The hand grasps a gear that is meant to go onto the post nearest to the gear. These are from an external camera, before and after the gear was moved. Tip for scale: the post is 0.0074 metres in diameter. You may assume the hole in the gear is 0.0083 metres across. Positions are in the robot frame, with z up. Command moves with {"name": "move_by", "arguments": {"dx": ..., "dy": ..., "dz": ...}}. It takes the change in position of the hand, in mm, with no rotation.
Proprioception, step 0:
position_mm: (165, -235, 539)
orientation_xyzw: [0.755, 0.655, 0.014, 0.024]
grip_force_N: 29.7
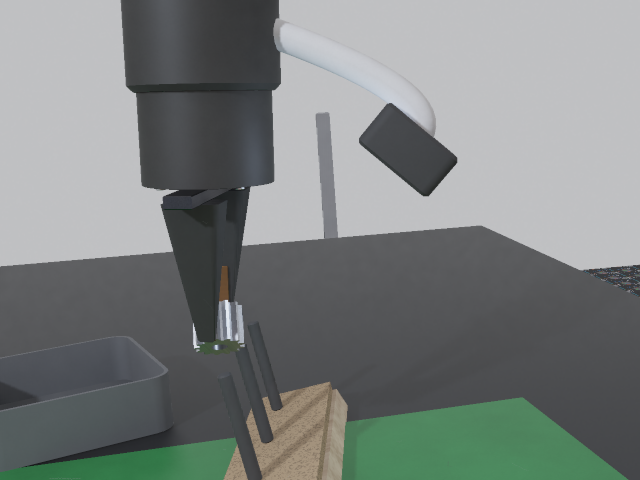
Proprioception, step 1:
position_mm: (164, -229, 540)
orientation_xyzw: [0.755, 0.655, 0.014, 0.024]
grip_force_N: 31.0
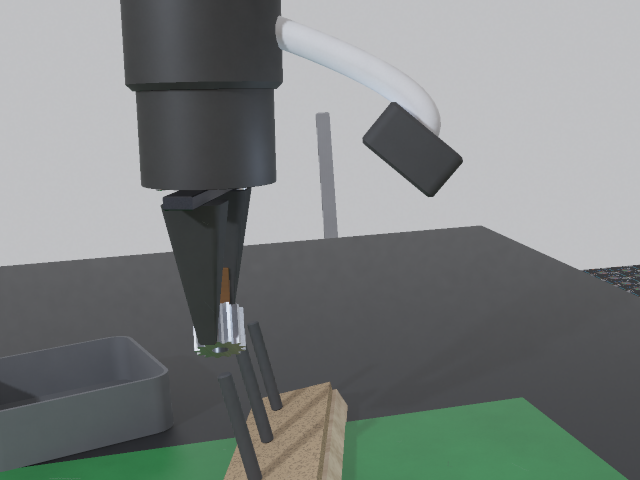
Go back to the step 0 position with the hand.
{"name": "move_by", "arguments": {"dx": 1, "dy": -6, "dz": -1}}
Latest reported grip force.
31.0 N
